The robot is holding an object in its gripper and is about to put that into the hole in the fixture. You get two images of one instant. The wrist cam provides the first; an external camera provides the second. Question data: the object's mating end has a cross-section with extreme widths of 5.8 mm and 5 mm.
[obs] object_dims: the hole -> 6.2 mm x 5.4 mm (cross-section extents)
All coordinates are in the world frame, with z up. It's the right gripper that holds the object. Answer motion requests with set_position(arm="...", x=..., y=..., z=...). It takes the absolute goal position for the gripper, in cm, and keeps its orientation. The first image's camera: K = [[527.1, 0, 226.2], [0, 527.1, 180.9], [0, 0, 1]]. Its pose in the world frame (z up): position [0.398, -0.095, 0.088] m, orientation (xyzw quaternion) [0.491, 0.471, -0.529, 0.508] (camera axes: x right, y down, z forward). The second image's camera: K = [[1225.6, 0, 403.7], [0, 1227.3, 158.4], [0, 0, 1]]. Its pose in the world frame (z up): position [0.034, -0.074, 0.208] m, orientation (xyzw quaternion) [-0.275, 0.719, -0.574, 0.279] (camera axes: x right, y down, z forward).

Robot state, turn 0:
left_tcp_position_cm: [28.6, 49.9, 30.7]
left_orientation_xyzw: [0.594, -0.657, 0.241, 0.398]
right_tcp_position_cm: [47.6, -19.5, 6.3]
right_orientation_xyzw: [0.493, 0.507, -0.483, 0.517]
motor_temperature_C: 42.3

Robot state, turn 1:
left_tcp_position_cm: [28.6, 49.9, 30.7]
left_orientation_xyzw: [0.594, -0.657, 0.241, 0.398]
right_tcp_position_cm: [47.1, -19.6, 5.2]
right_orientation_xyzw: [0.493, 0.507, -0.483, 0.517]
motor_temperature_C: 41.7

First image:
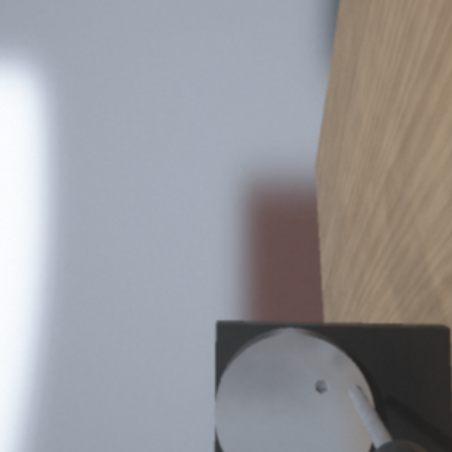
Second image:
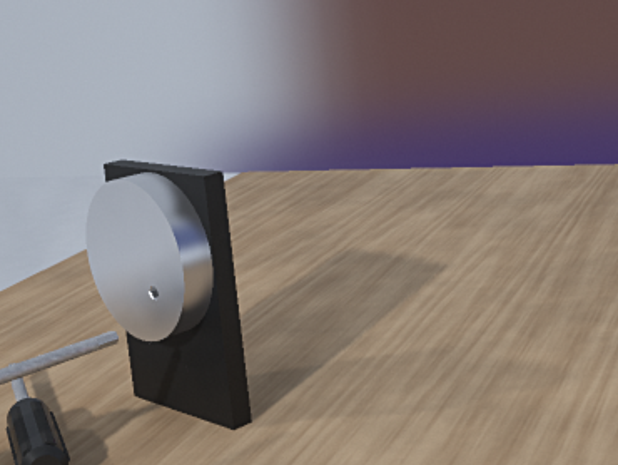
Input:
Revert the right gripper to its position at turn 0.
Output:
set_position(arm="right", x=47.6, y=-19.5, z=6.3)

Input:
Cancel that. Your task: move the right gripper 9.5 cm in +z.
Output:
set_position(arm="right", x=47.1, y=-19.6, z=14.7)

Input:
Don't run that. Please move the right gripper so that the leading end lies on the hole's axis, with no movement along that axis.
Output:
set_position(arm="right", x=47.7, y=-19.6, z=6.3)
